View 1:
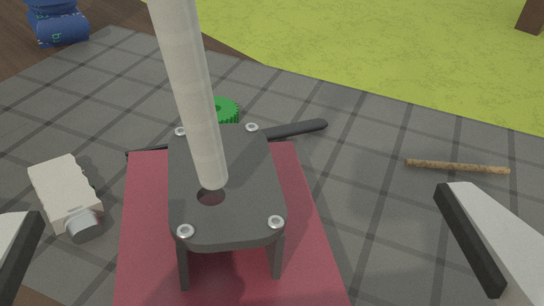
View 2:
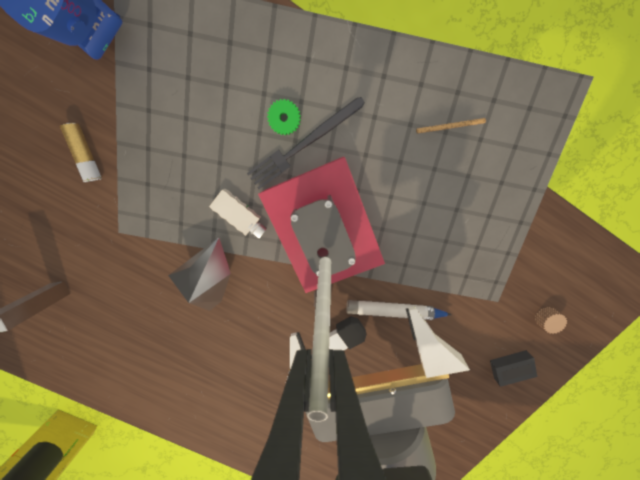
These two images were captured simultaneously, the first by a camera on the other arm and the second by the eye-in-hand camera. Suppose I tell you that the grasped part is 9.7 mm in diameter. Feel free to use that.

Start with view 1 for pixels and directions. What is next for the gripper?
Swing the grasped part's tail end 7° right and 14° away from the camera, pivoting on its tip. Shift the grasped part 1.1 mm left and 3.7 mm away from the camera. Then push it straight in.

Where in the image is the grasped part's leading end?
(213, 177)

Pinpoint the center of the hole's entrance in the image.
(211, 195)

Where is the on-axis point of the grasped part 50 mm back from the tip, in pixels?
(186, 64)

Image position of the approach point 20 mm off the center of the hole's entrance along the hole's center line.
(209, 152)

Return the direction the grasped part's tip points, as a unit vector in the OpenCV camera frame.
[0.02, 0.59, 0.81]

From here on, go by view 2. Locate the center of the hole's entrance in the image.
(322, 253)

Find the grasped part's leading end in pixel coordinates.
(325, 261)

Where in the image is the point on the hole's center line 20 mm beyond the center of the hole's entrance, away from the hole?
(322, 261)

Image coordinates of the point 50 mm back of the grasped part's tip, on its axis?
(323, 305)

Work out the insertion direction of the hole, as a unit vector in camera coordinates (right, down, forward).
[0.01, -0.31, 0.95]

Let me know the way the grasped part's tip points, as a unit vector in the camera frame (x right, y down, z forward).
[0.04, -0.55, 0.84]

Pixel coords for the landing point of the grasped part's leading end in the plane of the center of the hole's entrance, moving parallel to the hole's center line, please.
(325, 256)

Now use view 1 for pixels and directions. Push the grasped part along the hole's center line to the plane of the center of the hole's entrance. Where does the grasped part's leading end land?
(214, 202)

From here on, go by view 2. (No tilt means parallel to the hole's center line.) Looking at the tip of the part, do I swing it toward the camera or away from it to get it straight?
Away

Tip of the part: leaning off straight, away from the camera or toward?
Toward

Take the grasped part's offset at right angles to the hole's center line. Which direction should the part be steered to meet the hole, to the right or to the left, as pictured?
It should be steered to the left.

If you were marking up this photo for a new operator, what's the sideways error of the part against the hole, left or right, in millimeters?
Right, 2.3 mm
